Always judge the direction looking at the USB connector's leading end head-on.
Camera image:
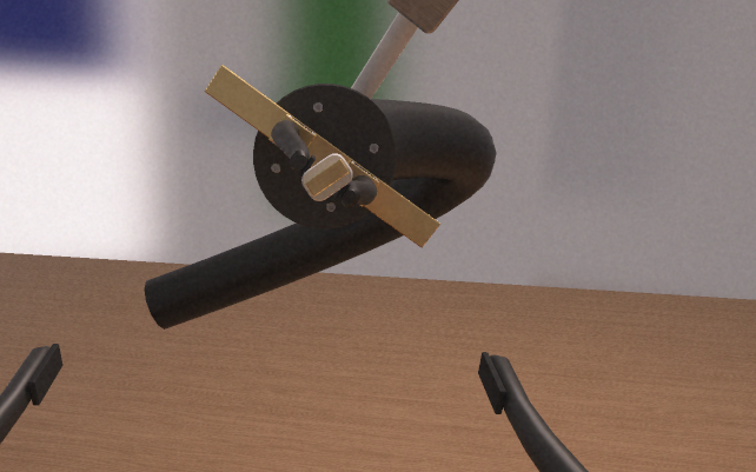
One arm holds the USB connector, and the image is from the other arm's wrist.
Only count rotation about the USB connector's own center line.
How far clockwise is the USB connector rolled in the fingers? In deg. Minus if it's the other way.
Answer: 20
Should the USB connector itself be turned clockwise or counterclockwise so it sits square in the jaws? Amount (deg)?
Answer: Counterclockwise, 20 degrees
